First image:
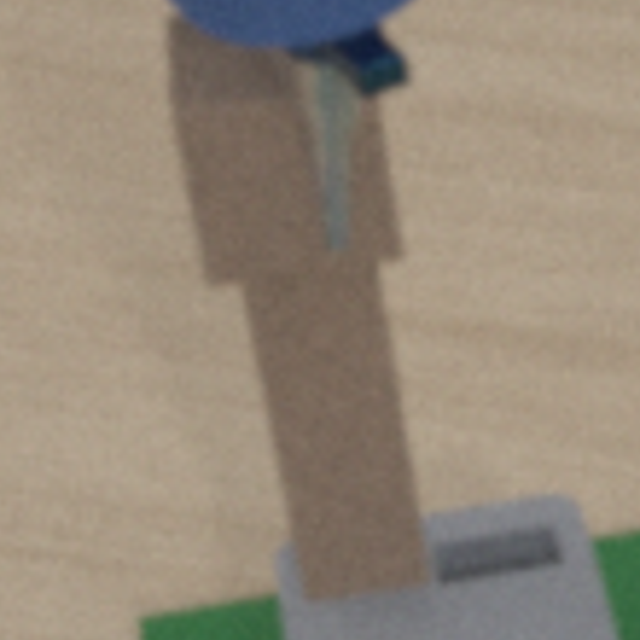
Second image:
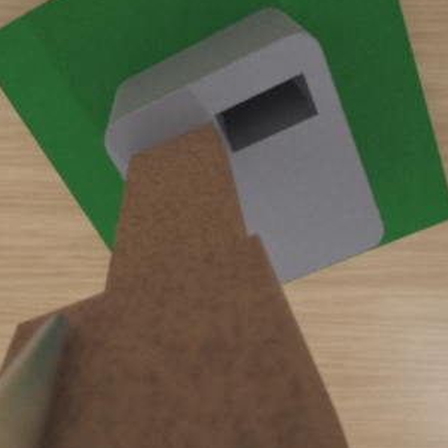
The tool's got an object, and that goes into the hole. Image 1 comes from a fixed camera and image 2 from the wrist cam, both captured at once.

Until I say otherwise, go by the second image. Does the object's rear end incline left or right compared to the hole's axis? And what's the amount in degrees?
0°

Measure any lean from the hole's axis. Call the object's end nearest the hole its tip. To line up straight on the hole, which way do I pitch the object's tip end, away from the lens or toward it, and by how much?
Toward the lens, 2°

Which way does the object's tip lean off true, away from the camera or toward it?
Away

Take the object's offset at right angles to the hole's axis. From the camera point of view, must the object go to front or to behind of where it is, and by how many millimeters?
To front, 5 mm

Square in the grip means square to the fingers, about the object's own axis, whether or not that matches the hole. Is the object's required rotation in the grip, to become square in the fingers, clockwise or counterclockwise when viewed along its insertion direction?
Counterclockwise

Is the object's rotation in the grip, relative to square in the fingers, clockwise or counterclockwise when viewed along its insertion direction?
Clockwise
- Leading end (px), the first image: [366, 574]
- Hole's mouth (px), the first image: [497, 554]
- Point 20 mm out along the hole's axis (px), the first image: [486, 480]
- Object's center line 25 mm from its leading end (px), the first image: [348, 479]
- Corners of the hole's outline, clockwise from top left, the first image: [430, 545], [553, 524], [564, 563], [439, 584]
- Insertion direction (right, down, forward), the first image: [0.04, 0.72, 0.69]
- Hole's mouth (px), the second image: [266, 114]
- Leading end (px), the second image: [179, 157]
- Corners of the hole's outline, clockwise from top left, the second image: [214, 114], [302, 72], [318, 114], [232, 153]
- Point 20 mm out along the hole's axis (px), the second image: [279, 140]
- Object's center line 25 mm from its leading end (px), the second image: [180, 194]
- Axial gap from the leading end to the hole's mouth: 1 mm
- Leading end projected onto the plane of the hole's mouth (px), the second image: [179, 156]
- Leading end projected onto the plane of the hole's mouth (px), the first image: [367, 578]

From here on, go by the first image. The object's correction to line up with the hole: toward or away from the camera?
Away

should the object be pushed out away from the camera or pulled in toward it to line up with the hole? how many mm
pushed out away from the camera, 1 mm

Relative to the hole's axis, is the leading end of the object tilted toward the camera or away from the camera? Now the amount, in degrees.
2° toward

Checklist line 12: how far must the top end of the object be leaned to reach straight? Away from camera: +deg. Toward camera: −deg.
-2°
